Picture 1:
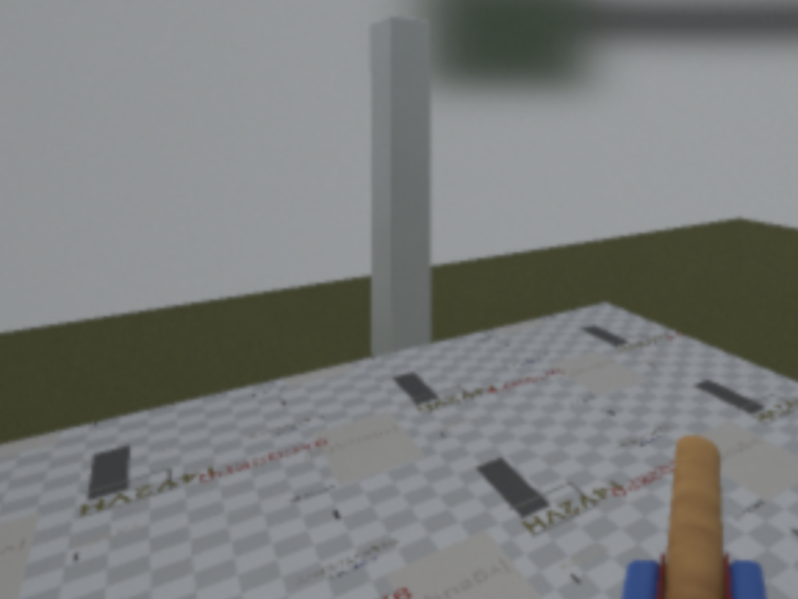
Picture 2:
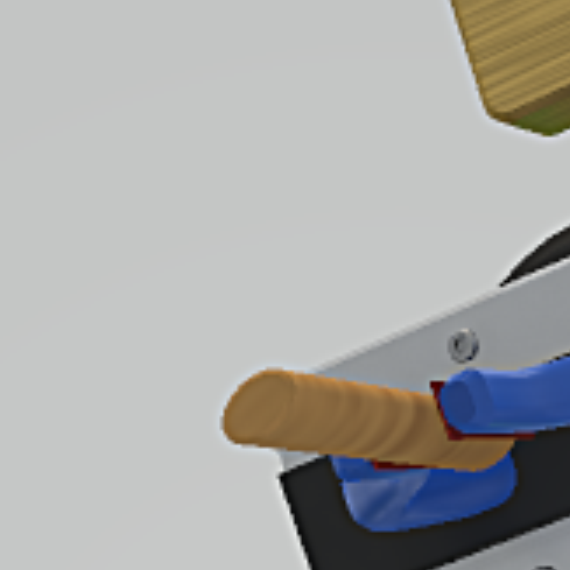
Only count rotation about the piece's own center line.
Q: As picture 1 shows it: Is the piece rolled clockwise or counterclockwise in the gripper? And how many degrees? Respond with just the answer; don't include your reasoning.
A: 18.9° clockwise
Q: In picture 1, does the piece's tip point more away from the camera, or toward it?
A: away
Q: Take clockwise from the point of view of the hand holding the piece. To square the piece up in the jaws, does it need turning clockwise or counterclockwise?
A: counterclockwise
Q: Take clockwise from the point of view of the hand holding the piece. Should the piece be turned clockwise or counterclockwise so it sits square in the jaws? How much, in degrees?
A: 18.9° counterclockwise
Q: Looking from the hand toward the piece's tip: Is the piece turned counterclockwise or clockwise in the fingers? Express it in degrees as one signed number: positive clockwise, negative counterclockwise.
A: 18.9
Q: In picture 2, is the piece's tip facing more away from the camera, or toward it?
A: toward
